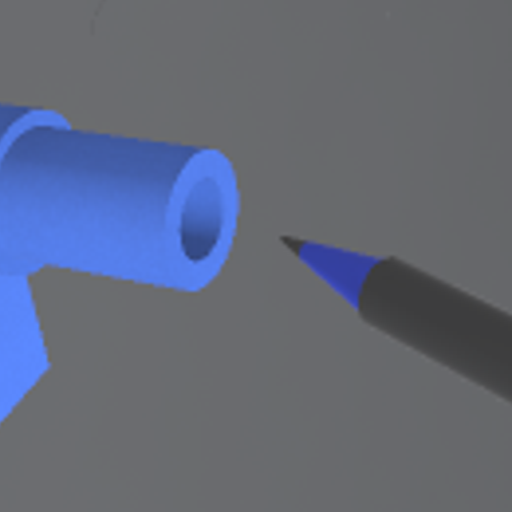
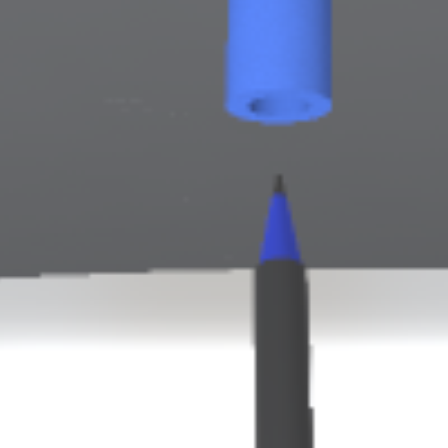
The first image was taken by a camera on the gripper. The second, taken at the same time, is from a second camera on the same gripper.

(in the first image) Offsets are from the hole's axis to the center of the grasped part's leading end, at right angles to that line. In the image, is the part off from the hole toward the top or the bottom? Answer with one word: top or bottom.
bottom

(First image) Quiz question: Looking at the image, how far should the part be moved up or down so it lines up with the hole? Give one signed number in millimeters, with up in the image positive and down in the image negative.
+0.7 mm

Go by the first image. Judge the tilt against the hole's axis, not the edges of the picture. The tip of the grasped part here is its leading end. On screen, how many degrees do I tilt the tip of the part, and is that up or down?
12°, down

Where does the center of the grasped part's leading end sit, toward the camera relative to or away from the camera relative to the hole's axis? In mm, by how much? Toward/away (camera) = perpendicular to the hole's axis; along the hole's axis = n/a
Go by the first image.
toward, 0.9 mm

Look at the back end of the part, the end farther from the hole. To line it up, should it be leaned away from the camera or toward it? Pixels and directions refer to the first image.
Away

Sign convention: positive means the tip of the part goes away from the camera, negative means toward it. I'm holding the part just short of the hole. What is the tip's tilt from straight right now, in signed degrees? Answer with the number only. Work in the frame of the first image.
20
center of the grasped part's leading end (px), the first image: (283, 238)
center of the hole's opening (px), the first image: (202, 219)
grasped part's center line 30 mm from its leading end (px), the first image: (464, 333)
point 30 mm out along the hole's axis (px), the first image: (432, 256)
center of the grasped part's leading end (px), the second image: (278, 175)
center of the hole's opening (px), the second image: (279, 106)
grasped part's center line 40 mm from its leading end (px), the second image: (283, 410)
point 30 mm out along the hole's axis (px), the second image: (279, 294)
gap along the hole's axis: 11.7 mm
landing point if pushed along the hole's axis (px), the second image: (278, 103)
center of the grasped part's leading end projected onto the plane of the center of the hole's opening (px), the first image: (197, 224)
